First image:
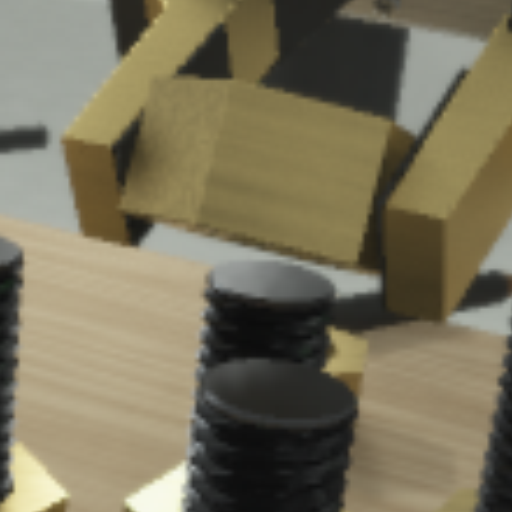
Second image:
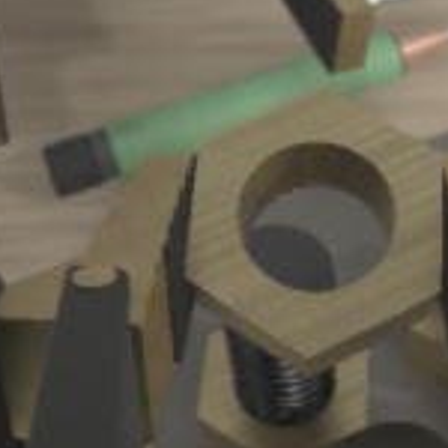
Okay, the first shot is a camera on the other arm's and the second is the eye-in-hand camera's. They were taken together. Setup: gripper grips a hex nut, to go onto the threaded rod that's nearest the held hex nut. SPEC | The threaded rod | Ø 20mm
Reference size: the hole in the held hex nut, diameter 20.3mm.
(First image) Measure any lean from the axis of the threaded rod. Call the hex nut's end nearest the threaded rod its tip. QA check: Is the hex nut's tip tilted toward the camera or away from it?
The tip is tilted 19° toward the camera.
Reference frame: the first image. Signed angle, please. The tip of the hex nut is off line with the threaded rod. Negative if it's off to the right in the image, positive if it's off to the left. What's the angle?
7°
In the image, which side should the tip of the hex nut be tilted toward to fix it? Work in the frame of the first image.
Right
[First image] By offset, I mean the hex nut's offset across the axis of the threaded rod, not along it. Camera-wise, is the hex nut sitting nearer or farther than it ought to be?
farther
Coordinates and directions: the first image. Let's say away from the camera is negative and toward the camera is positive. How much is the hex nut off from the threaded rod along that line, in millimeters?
-9.2 mm
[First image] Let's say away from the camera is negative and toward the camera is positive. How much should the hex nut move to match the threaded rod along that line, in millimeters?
+9.2 mm
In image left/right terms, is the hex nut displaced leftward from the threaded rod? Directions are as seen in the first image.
Yes
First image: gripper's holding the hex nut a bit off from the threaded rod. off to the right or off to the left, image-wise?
to the left
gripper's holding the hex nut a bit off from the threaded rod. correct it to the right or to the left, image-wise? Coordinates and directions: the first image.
to the right
